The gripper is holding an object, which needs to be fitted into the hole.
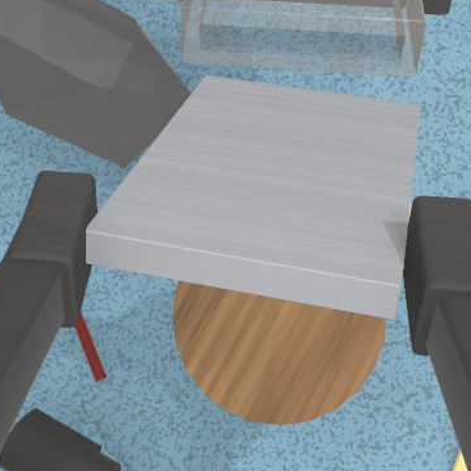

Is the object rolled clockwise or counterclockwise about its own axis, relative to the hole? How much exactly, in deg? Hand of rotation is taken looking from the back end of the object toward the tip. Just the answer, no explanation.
0°
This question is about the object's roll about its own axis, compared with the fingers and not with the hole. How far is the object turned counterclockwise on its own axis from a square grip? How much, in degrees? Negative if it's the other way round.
-1
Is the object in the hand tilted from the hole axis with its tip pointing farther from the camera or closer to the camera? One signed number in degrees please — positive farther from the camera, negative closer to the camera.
17
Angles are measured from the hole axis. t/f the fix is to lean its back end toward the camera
false
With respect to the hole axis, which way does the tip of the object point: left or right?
right
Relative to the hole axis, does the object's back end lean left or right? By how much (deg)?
left, 8°
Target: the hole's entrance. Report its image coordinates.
(300, 43)
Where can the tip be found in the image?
(309, 101)
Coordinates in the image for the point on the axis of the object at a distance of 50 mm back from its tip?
(271, 190)
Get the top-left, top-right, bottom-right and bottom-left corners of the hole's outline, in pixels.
(199, 23), (405, 36), (400, 62), (198, 49)
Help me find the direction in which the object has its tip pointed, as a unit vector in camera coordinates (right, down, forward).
[0.25, -0.40, 0.88]
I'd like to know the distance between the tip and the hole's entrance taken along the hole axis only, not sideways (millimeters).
25.8 mm
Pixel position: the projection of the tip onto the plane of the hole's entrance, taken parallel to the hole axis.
(309, 40)
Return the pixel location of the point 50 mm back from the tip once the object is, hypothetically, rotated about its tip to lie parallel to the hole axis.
(310, 257)
